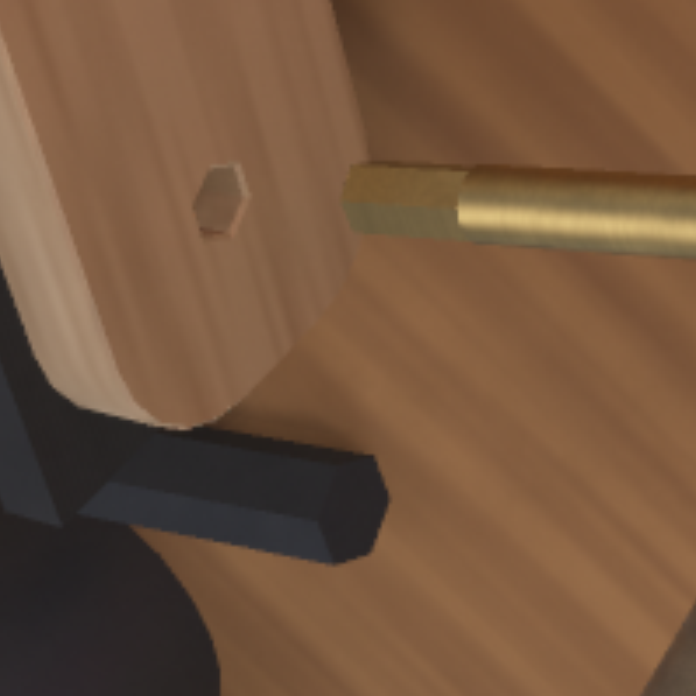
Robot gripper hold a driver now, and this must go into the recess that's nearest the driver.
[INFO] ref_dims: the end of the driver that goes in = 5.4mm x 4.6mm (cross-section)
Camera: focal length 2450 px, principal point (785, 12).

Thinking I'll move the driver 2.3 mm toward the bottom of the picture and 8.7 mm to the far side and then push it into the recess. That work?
Not yet. Tilt the driver's rear end 5.8 deg toward the bottom of the picture and 3.2 deg to the far side, pivoting on its tip. Twist it 2.6 deg clockwise, as seen from its rear end. Then make that move, and slide it straight in.
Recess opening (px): (222, 202)
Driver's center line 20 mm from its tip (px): (608, 212)
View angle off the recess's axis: 52.1 deg
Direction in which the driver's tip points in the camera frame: [-0.88, -0.02, 0.47]
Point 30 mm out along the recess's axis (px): (563, 271)
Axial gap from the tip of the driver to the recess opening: 18.2 mm
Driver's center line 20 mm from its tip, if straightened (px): (611, 244)
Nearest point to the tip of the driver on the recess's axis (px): (422, 242)
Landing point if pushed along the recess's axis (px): (154, 155)
